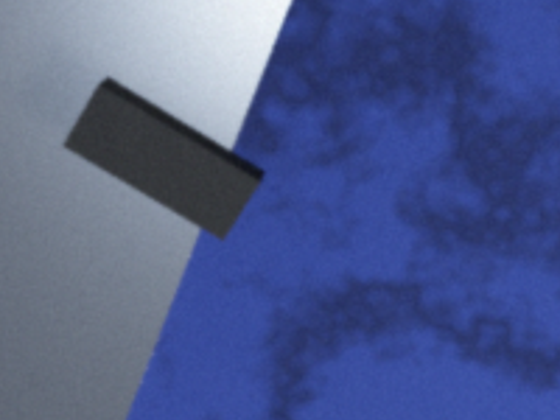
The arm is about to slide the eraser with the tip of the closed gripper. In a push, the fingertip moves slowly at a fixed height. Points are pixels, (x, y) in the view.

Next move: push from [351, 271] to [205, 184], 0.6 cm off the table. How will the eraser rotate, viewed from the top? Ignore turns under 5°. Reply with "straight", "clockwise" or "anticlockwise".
straight
